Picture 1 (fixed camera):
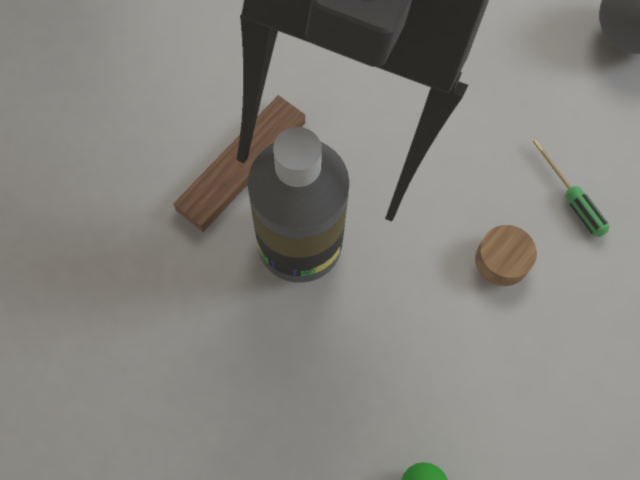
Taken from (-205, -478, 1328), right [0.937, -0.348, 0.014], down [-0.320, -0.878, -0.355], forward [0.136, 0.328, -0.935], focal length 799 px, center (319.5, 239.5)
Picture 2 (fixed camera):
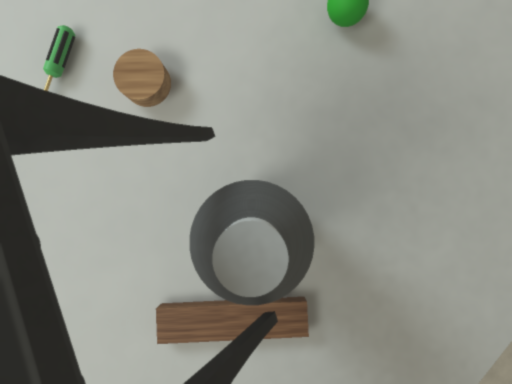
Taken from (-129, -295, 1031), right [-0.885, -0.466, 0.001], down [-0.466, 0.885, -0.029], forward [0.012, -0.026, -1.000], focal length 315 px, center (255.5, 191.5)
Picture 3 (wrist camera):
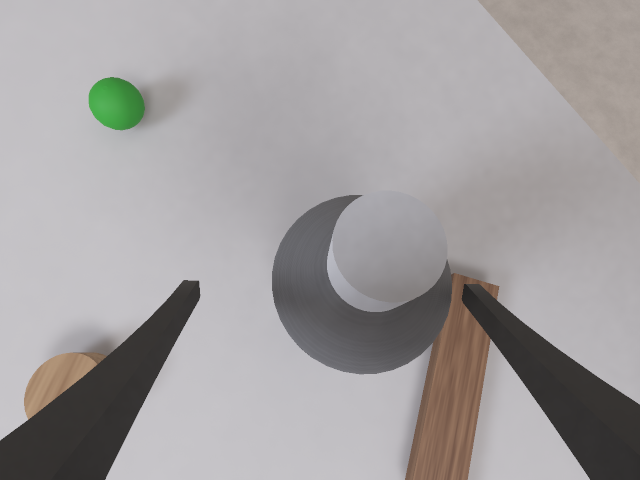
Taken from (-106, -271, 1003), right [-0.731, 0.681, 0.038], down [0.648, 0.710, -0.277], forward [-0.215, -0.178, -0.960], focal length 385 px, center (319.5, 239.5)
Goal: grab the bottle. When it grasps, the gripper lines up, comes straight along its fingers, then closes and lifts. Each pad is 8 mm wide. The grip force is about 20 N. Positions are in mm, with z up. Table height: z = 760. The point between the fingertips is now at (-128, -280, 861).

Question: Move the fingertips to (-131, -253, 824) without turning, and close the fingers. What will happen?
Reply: It slips out as the fingers close.

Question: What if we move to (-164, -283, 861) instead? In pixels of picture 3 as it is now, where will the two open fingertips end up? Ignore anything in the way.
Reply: (268, 220) and (515, 225)

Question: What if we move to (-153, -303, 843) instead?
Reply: (221, 216) and (443, 220)

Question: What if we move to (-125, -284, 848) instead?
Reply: (194, 289) and (436, 292)

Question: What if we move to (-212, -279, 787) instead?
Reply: (344, 213) and (505, 216)
